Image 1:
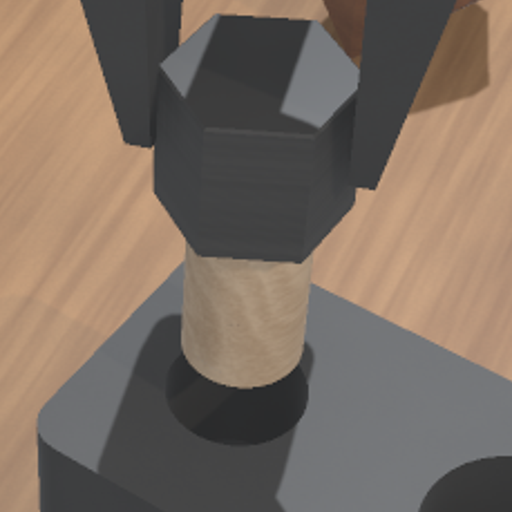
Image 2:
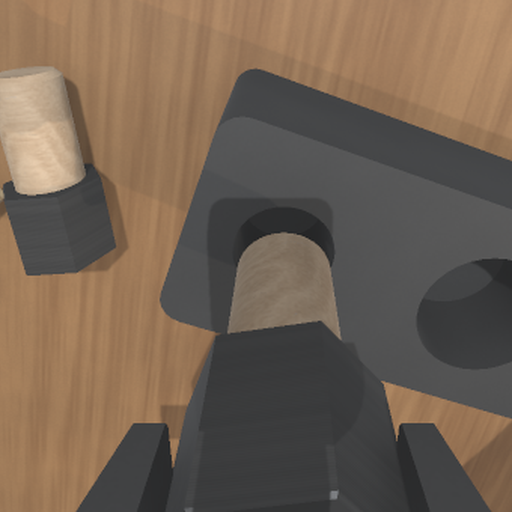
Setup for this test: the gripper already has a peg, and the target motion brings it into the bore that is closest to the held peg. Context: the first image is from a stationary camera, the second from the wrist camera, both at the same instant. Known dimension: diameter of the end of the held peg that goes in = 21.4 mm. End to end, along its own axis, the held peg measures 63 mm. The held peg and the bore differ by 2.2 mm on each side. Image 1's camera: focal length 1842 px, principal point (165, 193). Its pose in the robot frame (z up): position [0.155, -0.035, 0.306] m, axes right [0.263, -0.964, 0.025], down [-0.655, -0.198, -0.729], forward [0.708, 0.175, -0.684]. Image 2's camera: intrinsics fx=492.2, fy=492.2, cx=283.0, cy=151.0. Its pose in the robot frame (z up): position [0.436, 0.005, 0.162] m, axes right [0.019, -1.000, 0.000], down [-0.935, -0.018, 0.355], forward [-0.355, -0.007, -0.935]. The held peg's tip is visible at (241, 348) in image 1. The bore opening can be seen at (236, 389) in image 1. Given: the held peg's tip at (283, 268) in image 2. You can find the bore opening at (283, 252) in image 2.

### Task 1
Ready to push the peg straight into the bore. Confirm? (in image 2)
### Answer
Yes. It's lined up and straight, so slide it straight in.
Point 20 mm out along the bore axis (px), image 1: (242, 312)
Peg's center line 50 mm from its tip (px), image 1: (258, 135)
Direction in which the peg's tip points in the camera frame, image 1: [-0.02, 0.73, 0.68]
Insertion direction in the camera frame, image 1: [-0.02, 0.73, 0.68]
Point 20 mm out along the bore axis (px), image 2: (283, 303)
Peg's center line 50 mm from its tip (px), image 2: (283, 477)
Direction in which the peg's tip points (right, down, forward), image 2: [0.00, -0.35, 0.93]
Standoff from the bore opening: 9.2 mm
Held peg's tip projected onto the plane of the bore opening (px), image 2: (283, 247)
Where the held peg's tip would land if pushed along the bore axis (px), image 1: (238, 383)
